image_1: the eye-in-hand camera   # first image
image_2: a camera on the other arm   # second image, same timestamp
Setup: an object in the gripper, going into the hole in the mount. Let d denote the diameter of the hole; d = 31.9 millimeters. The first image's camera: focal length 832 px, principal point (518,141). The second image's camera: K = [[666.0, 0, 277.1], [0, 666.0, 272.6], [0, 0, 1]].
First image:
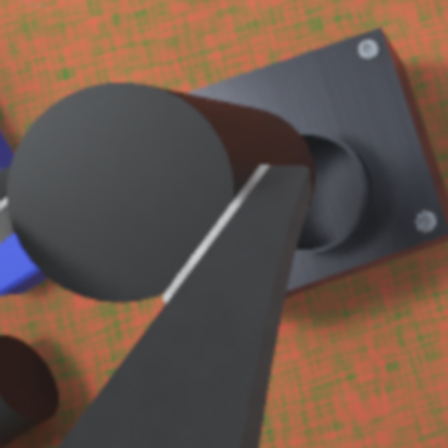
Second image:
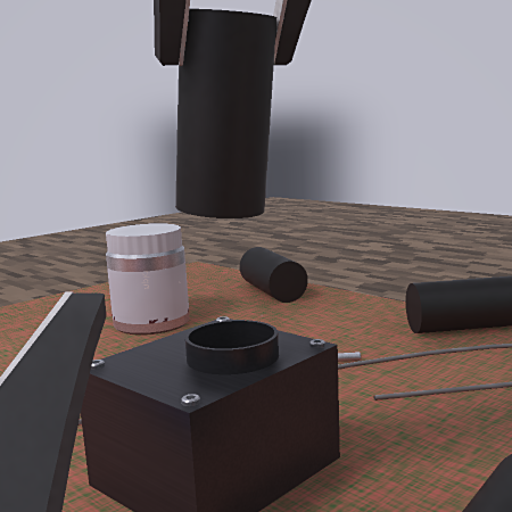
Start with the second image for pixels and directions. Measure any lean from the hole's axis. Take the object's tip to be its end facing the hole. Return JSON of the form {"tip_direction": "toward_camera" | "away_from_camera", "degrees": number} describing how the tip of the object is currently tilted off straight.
{"tip_direction": "away_from_camera", "degrees": 5}
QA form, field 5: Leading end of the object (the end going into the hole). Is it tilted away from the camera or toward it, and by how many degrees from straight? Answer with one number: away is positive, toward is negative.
5°
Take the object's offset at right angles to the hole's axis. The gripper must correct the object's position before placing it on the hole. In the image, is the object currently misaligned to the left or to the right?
To the left
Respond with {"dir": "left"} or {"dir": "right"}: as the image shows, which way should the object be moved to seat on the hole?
{"dir": "right"}
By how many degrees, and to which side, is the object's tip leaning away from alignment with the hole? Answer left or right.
6 degrees, left
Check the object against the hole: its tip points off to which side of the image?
Left
